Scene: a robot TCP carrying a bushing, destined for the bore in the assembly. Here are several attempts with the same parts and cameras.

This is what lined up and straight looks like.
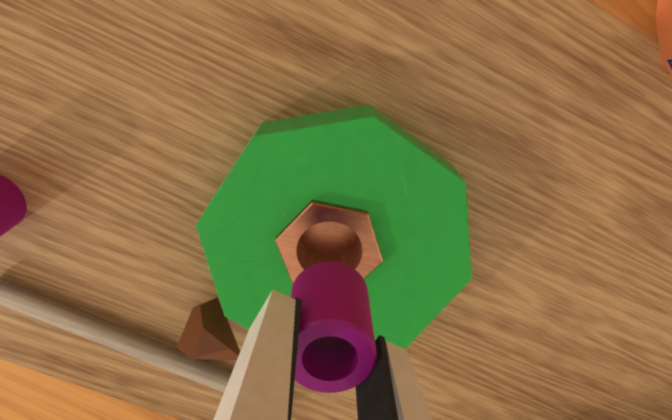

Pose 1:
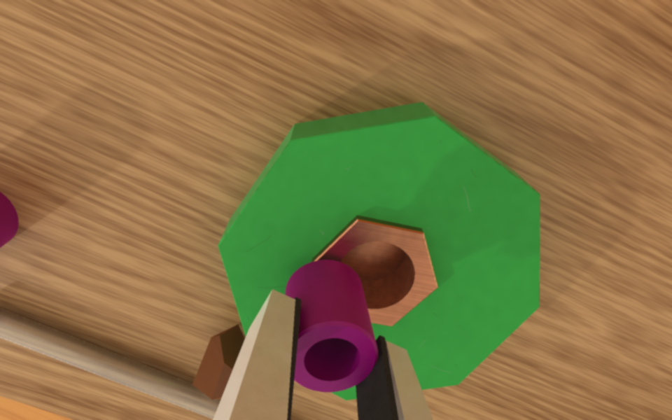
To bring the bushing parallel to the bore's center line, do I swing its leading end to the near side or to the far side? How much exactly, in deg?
Far side, 3°
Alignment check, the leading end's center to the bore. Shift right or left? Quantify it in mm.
Right, 16 mm
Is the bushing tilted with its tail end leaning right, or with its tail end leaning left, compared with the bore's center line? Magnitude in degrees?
Right, 4°
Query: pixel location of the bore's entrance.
(375, 276)

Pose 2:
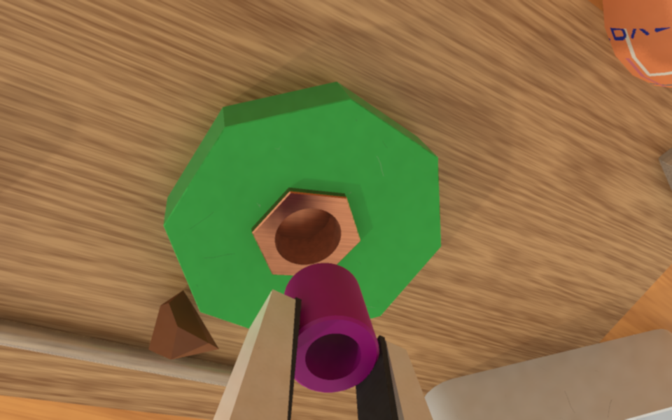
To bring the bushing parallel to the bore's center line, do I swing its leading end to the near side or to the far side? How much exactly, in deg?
Near side, 11°
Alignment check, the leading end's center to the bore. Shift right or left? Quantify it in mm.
Right, 2 mm
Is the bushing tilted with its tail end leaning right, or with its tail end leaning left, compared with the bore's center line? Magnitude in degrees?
Left, 4°
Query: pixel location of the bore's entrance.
(308, 237)

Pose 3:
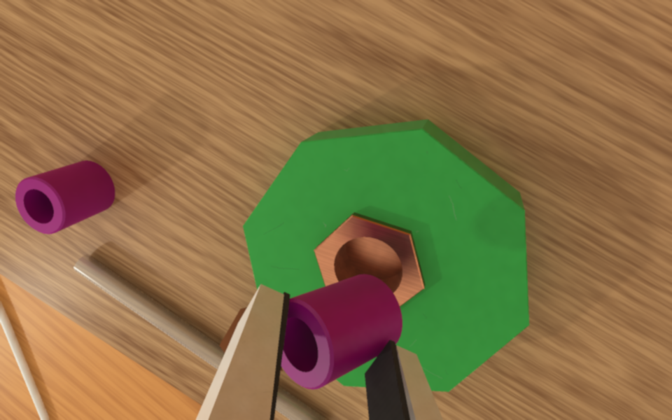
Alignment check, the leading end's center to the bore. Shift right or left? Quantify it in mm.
Left, 6 mm
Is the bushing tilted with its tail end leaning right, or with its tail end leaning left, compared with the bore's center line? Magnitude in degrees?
Left, 29°
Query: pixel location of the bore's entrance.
(367, 269)

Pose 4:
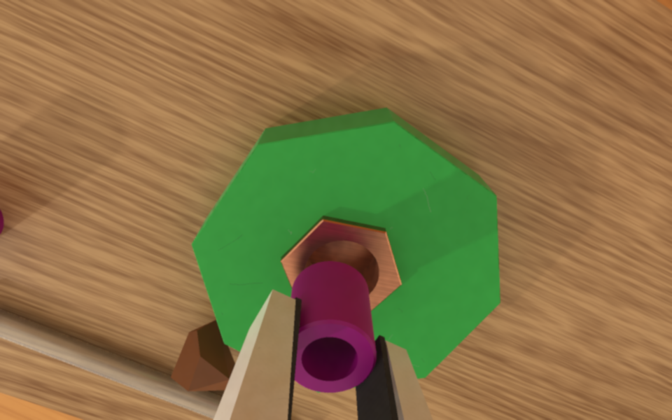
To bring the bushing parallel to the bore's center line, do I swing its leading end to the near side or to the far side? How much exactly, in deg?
0°
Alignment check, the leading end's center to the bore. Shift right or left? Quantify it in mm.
Right, 4 mm
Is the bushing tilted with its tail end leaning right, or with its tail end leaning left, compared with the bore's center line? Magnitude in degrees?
0°
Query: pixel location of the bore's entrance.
(341, 273)

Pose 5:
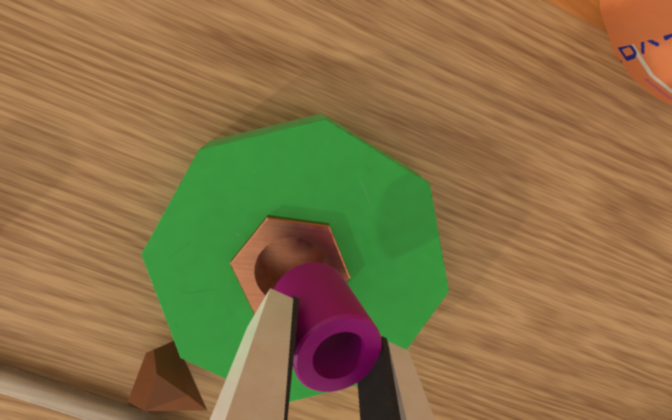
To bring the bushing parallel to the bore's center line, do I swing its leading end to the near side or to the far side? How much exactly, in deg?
Far side, 6°
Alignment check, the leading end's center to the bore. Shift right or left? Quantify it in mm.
Left, 6 mm
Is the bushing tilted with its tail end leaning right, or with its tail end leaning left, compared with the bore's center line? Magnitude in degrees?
Right, 14°
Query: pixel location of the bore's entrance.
(290, 271)
